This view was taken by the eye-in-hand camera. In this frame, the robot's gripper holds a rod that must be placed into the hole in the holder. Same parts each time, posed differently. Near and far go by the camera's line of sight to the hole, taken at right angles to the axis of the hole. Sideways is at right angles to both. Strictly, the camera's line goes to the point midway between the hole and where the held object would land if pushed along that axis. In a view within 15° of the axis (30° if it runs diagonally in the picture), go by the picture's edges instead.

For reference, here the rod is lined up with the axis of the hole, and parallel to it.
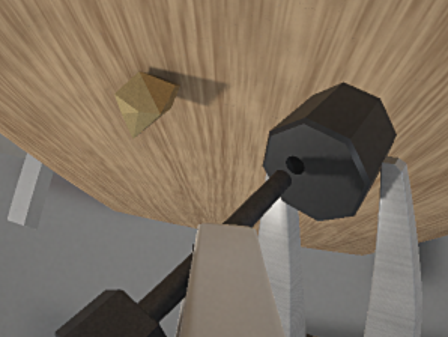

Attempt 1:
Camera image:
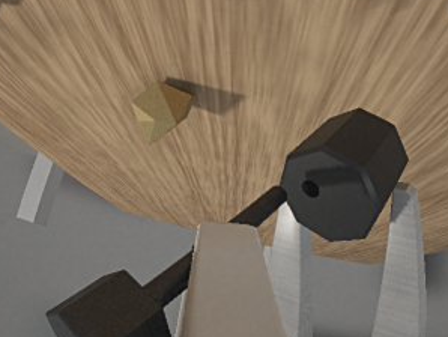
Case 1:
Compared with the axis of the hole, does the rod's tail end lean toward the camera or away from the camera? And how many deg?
toward, 10°

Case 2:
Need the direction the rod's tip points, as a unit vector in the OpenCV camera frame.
[0.58, -0.31, 0.75]

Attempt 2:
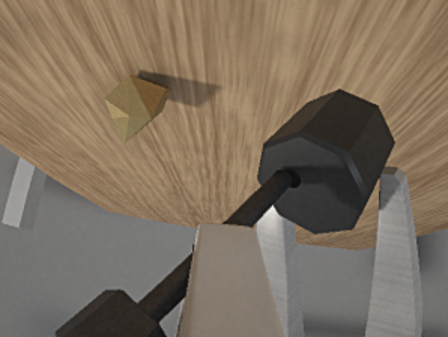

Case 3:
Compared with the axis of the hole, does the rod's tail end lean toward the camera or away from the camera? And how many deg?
0°

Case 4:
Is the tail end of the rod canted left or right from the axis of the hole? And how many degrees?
left, 2°

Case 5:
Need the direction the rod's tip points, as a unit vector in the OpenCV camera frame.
[0.60, -0.47, 0.65]
